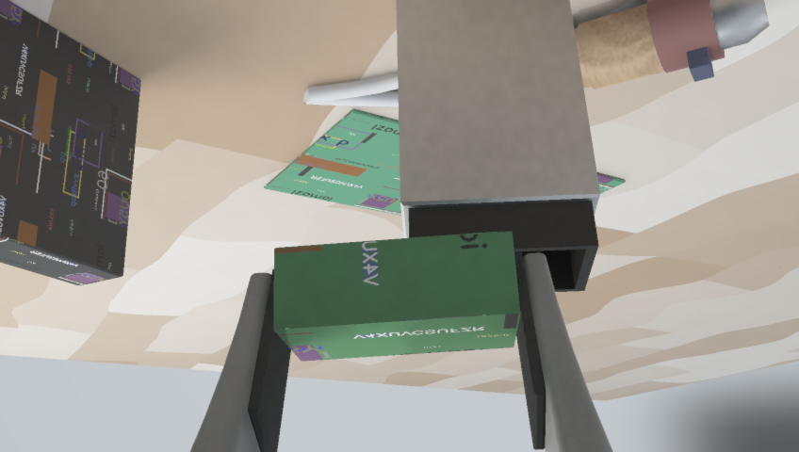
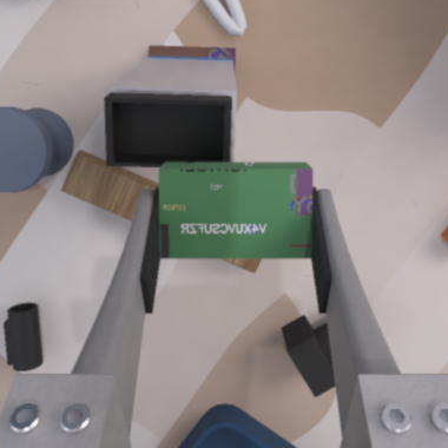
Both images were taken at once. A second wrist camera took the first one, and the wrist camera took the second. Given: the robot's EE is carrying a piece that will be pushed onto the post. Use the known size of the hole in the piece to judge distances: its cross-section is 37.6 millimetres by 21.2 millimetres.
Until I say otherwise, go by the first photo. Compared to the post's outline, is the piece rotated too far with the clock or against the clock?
against
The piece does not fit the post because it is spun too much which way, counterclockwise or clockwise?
counterclockwise
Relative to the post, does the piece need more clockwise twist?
Yes.
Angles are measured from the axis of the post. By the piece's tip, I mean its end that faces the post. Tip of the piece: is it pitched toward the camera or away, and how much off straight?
Toward, 8°
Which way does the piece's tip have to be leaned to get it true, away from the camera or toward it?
Away
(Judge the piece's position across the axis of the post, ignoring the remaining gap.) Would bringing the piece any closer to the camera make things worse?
Yes
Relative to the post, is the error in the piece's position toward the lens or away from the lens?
Toward the lens
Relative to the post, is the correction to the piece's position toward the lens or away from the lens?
Away from the lens
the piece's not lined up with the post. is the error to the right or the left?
to the left
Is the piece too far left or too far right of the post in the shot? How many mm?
Left, 20.0 mm
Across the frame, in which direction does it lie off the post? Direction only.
left
